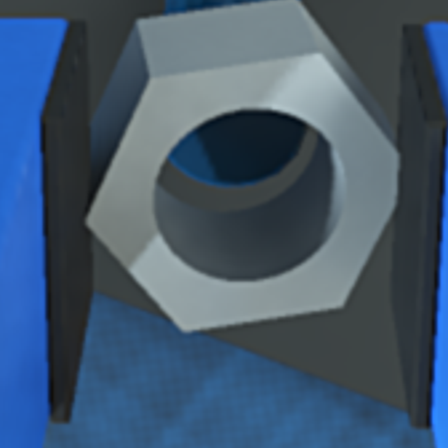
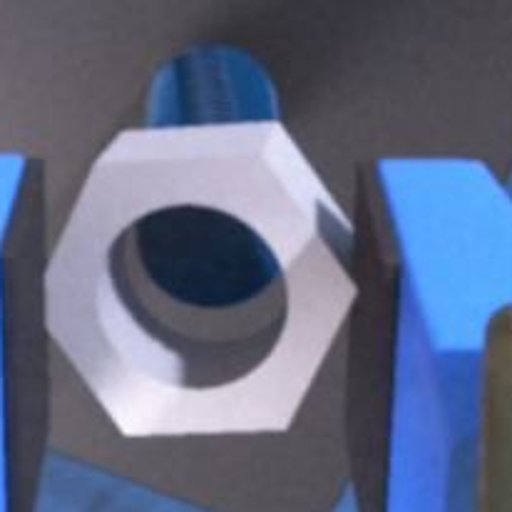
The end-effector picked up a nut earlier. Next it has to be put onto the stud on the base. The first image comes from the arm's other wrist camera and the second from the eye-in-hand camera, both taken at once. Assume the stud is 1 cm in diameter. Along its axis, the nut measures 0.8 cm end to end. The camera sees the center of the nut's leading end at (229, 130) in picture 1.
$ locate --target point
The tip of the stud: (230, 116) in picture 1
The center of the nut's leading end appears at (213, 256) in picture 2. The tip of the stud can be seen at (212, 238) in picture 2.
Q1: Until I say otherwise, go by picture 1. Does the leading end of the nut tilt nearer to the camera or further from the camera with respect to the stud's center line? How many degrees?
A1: 4° nearer
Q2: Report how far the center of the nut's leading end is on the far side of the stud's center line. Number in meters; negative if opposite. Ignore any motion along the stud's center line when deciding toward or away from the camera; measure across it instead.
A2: -0.0001
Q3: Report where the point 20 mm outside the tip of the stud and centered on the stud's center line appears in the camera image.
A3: (225, 255)
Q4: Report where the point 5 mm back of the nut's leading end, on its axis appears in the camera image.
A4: (241, 168)
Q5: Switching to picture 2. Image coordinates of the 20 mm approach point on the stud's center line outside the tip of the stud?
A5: (213, 373)
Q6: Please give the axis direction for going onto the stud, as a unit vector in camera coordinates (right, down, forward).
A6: [0.02, -0.38, 0.93]
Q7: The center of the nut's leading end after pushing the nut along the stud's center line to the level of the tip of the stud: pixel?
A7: (212, 240)
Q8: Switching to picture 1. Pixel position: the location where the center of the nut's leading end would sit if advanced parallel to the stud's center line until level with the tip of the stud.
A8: (230, 114)
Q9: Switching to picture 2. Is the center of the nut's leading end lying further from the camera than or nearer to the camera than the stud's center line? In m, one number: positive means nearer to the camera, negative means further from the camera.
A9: -0.0001
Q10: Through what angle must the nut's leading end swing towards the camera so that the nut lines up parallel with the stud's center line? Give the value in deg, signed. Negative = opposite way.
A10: +5
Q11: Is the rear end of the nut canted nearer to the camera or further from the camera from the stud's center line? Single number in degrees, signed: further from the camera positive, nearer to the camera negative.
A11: -5
